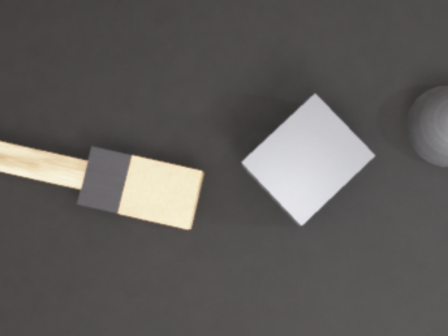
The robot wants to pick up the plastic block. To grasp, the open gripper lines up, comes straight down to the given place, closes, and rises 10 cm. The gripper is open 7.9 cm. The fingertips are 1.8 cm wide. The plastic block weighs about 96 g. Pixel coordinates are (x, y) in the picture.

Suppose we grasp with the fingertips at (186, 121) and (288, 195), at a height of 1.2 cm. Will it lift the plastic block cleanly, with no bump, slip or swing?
No.
